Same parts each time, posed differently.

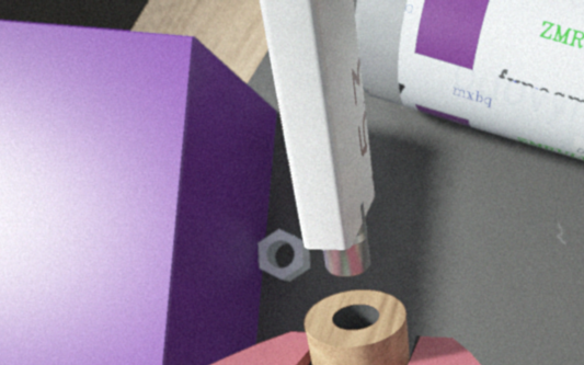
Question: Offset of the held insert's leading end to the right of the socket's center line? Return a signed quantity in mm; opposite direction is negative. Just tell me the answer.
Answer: 0.0

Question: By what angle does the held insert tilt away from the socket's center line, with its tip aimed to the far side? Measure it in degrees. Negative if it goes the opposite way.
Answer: 0.0

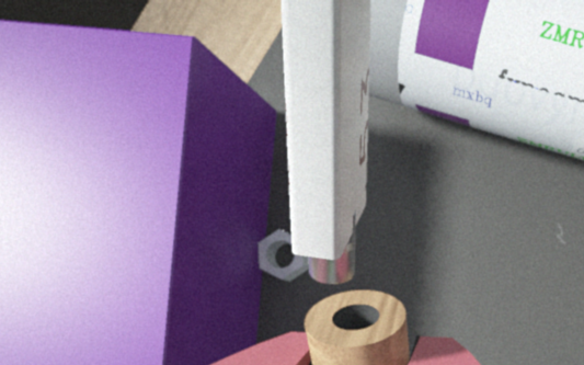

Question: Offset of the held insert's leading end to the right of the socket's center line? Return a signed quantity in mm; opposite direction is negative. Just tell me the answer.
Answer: -2.9

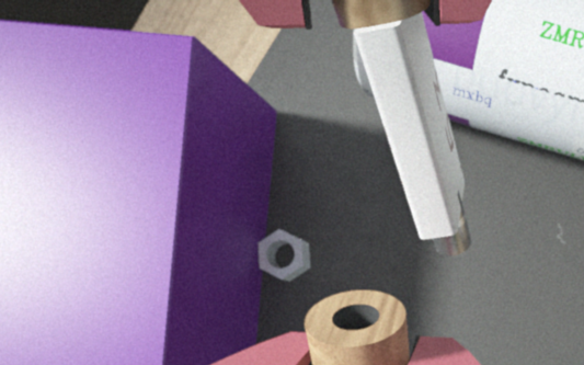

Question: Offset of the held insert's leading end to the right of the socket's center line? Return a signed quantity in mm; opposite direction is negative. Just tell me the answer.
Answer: 20.0

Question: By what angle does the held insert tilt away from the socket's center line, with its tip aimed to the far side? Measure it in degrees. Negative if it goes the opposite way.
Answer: 3.3

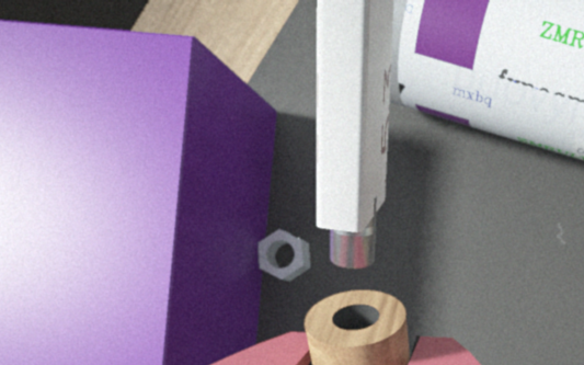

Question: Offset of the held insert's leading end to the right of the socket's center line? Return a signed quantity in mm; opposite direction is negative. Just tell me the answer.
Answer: 0.7

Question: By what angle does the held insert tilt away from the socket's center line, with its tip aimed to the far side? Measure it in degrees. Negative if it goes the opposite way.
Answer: -7.8

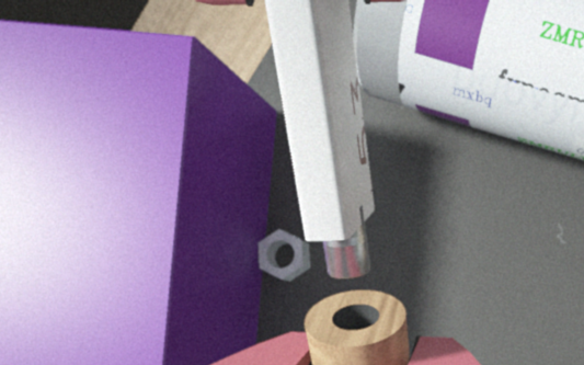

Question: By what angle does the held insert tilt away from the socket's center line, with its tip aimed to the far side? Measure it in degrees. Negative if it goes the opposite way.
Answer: -12.2

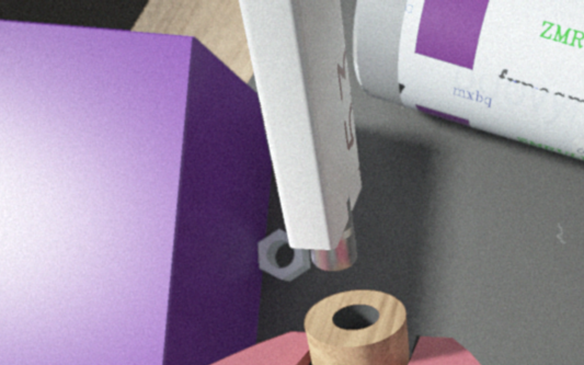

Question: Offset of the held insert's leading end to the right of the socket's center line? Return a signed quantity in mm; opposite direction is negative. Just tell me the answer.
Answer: -2.1

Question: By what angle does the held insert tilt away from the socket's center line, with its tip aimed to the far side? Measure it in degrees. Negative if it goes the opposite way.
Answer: 5.1

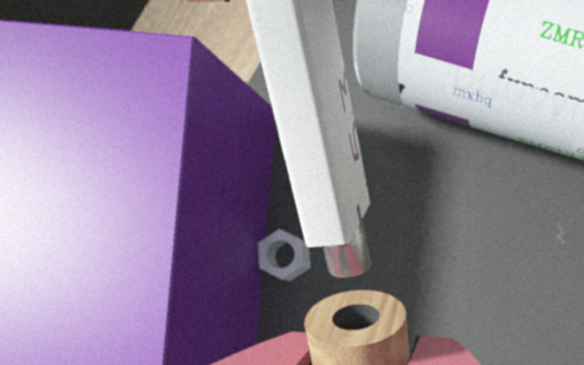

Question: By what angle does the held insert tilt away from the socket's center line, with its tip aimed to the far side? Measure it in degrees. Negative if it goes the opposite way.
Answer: -7.0

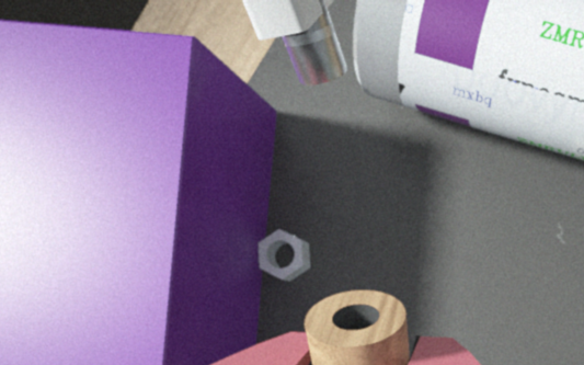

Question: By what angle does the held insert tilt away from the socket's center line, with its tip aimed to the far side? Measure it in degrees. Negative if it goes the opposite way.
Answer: 0.3
